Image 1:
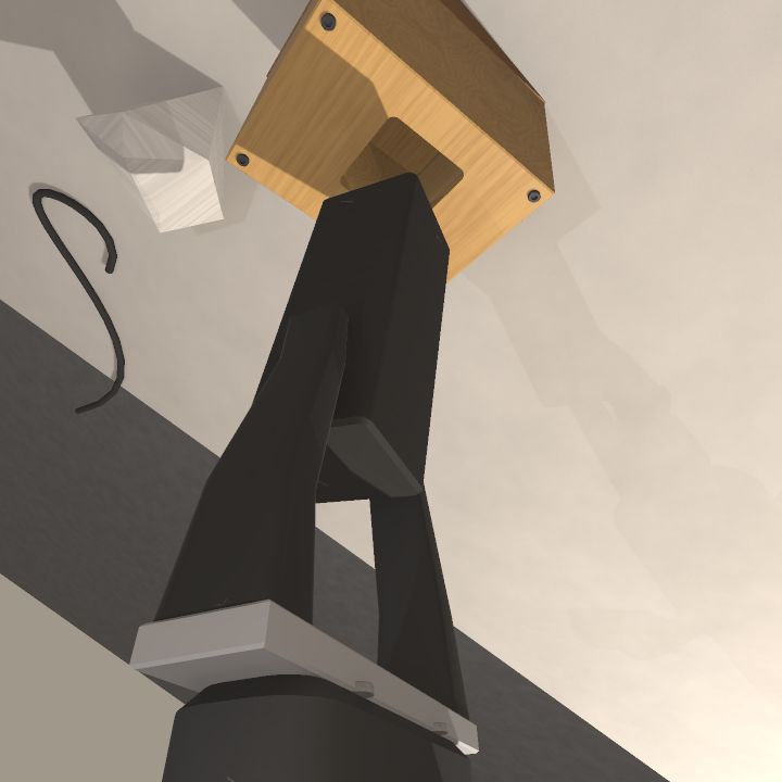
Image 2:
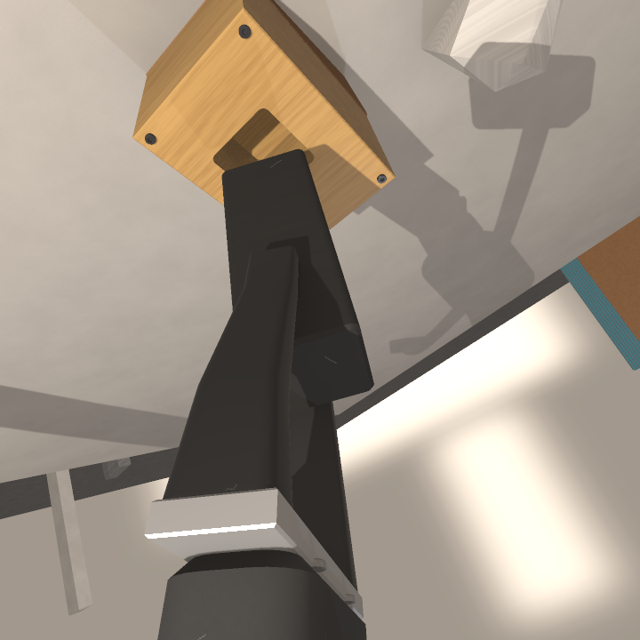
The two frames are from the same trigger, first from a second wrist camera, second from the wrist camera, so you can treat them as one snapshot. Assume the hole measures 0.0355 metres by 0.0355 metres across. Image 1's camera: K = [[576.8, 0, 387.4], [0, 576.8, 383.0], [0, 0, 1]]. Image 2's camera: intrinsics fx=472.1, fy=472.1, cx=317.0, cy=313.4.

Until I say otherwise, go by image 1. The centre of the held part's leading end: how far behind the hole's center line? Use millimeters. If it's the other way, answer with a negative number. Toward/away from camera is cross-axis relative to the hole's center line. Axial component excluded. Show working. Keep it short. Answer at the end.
Image 1: leading end at [387, 226], hole at [400, 178]
Image 2: leading end at [273, 194], hole at [264, 158]
Let g be the gap along the axis, d the offset away from image 1's camera, and s the offset to the right in image 1
s ≈ -1.7 mm
In image 1 it looks 16.4 mm out along the axis: 0.54 g + 0.84 d + 0.01 s = 16.4
In image 2 it looks 14.9 mm out along the axis: 0.49 g - 0.81 d - 0.33 s = 14.9
Solving: g = 29.8 mm, d = 0.4 mm
Final answer: 0.4
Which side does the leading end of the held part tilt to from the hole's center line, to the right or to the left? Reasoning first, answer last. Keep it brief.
Leading end at [387, 226]
50 mm back along its center line: [364, 330]
If it were straight, that would be at [369, 330]
The difference has a component of 5.0 px to the left
At about 3.39 px/mm, that's 5.0 / 3.39 = 1.5 mm
Its rear end leans asin(1.5 / 50) = 2° that way, so its leading end points to the right
Final answer: Right
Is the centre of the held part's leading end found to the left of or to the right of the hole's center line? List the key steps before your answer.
Leading end at [387, 226], hole at [400, 178]
Gap along the axis ≈ 29.9 mm
Pushed straight in, it lands at [396, 178]
Its miss has a component of 4.5 px to the left
Scale that way ≈ 2.64 px/mm
Offset = 4.5 / 2.64 = 1.7 mm
Final answer: Left
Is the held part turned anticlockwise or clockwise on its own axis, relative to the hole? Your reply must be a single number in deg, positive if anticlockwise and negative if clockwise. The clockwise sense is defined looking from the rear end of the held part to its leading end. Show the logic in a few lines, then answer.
Across its leading end, its midline runs from [346, 238] to [431, 213]
Matched to the hole, that would run from [361, 253] to [417, 196]
So it's rolled about 29° clockwise
Final answer: -29
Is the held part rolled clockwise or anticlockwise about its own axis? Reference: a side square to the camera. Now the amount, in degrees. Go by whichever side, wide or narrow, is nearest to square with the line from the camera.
35 degrees anticlockwise
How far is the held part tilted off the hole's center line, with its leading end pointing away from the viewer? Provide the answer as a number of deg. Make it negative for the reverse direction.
-1
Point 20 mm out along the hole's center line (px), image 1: [395, 209]
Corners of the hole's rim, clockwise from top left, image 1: [392, 113], [467, 174], [407, 232], [336, 182]
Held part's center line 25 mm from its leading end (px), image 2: [280, 229]
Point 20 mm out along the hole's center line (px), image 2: [267, 181]
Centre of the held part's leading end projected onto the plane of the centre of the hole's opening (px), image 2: [268, 158]
